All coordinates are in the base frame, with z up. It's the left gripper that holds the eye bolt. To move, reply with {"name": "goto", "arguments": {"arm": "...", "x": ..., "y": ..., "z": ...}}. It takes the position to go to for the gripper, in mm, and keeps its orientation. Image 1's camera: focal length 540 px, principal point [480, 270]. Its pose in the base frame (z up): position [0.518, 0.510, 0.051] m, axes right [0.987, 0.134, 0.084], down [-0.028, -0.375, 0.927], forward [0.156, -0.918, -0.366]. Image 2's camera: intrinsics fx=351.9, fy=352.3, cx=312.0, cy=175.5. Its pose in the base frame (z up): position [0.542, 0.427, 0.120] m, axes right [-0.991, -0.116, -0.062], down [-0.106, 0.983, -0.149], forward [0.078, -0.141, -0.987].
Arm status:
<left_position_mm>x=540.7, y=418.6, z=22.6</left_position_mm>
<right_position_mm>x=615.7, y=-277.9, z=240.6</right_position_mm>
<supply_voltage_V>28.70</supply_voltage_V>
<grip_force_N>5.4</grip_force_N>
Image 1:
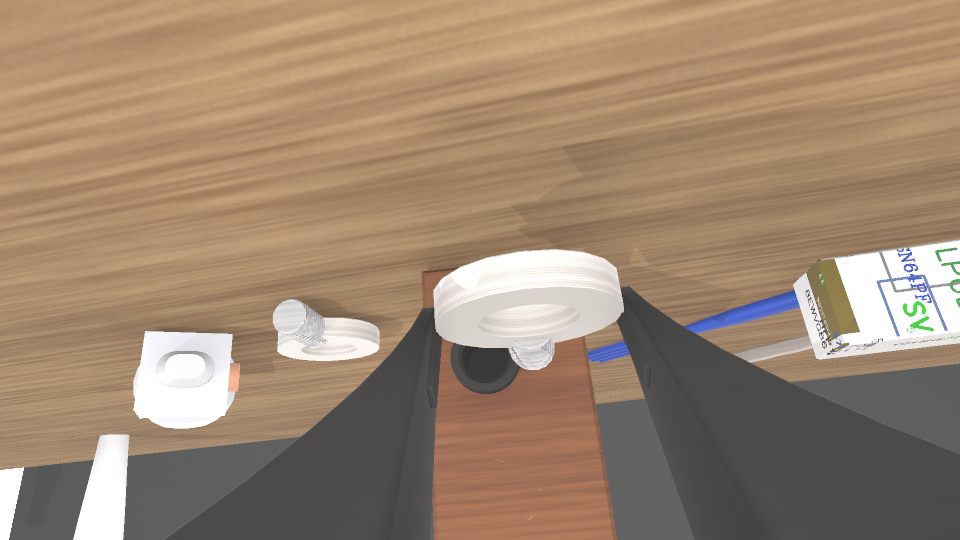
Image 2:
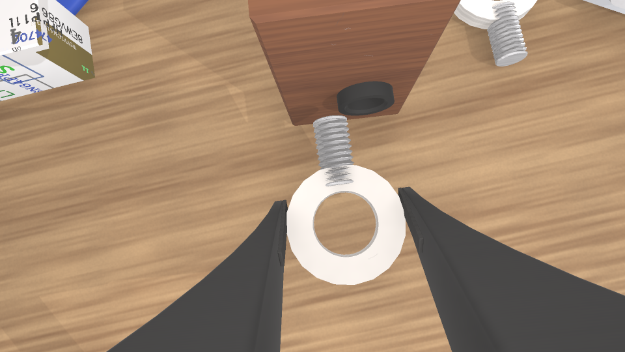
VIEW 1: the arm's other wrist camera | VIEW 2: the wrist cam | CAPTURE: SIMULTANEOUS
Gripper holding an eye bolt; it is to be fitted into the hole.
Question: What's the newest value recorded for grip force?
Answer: 5.4 N
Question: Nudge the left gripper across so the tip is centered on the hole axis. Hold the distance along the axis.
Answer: {"name": "goto", "arguments": {"arm": "left", "x": 530.4, "y": 416.3, "z": 22.5}}
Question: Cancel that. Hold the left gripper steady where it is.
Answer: {"name": "goto", "arguments": {"arm": "left", "x": 540.7, "y": 418.6, "z": 22.6}}
